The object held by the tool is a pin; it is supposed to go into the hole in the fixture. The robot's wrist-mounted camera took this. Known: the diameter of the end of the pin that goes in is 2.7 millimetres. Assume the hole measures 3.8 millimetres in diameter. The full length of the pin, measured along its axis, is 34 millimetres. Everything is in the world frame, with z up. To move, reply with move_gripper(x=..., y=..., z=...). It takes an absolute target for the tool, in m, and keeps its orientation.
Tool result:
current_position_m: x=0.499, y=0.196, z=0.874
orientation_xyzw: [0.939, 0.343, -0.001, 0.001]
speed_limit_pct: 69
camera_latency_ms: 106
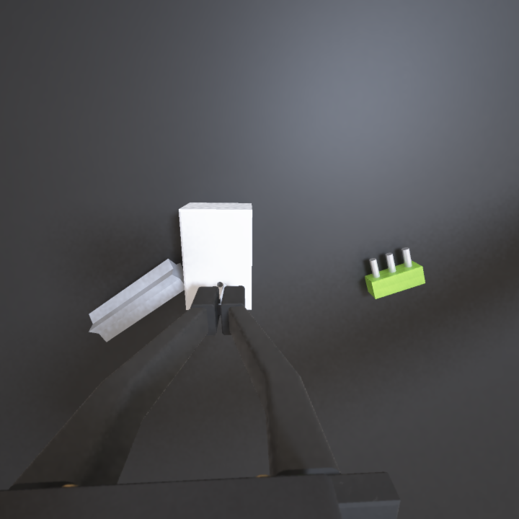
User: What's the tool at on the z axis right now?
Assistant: 0.874 m
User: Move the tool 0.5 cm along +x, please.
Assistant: move_gripper(x=0.504, y=0.196, z=0.874)
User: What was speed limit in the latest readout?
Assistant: 69%
